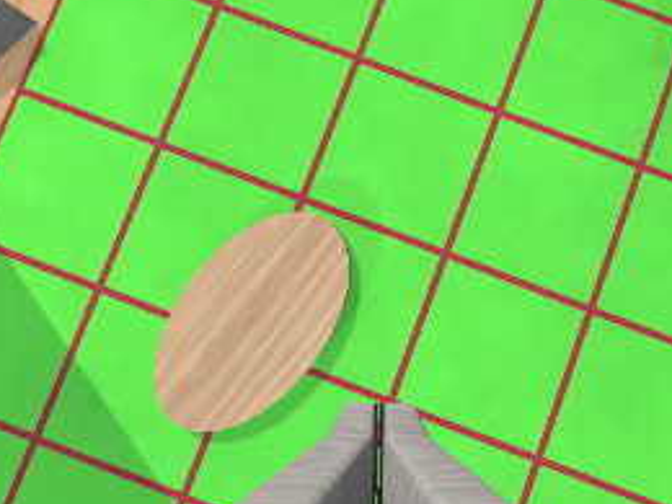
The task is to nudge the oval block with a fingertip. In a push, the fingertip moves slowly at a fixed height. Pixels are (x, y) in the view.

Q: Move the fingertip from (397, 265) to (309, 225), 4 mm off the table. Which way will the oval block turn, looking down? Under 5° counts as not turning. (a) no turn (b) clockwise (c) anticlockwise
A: c
